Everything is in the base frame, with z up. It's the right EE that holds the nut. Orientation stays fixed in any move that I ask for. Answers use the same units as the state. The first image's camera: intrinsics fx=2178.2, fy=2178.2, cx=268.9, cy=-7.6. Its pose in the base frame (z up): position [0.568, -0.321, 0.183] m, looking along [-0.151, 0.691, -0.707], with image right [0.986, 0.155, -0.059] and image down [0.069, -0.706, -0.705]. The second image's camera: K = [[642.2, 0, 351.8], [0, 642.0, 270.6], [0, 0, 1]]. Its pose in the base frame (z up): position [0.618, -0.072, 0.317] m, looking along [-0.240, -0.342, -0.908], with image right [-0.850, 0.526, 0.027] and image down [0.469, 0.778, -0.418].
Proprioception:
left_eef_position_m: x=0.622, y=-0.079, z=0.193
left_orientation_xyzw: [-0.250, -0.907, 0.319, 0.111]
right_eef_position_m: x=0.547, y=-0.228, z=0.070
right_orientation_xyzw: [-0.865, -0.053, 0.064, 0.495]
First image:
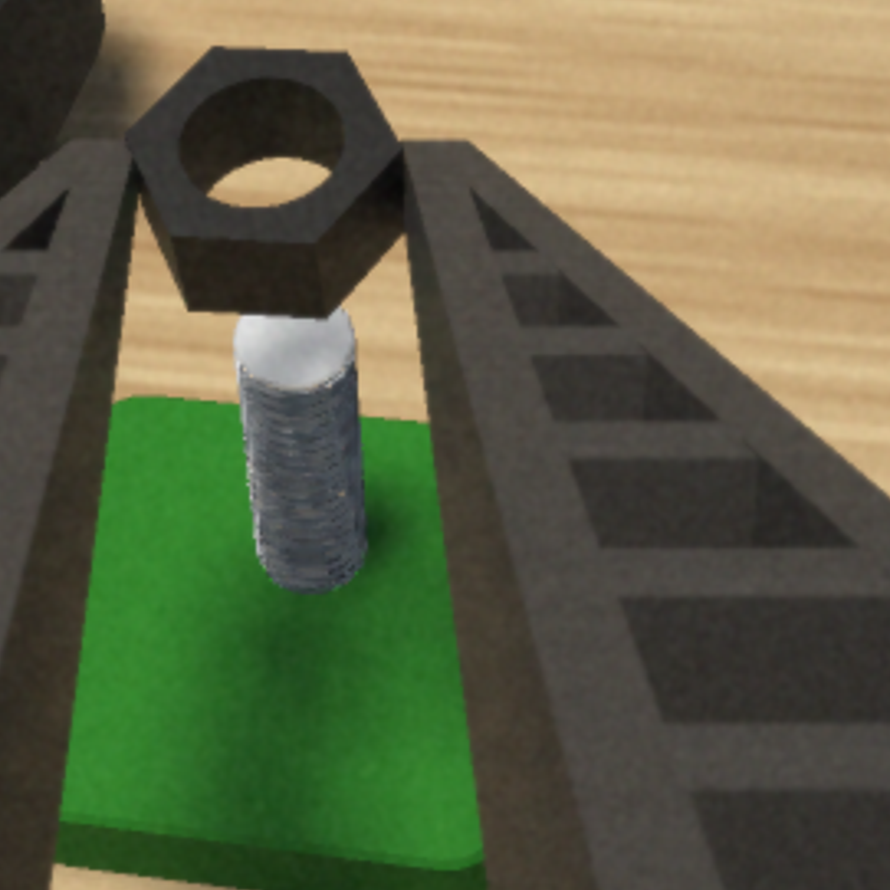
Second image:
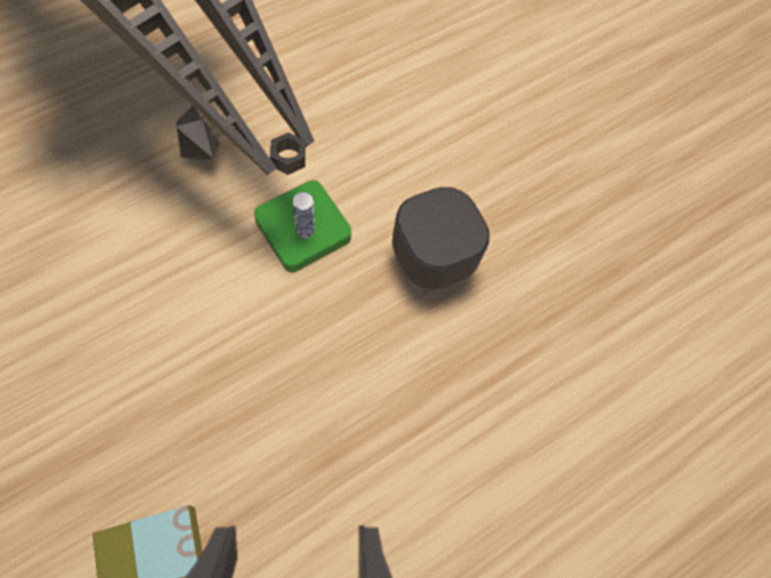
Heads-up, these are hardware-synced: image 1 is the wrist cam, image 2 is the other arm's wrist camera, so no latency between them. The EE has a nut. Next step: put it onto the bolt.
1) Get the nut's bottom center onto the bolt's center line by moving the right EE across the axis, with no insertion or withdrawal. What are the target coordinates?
x=0.546, y=-0.219, z=0.070

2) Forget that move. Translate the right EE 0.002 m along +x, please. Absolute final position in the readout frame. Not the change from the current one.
x=0.549, y=-0.228, z=0.070
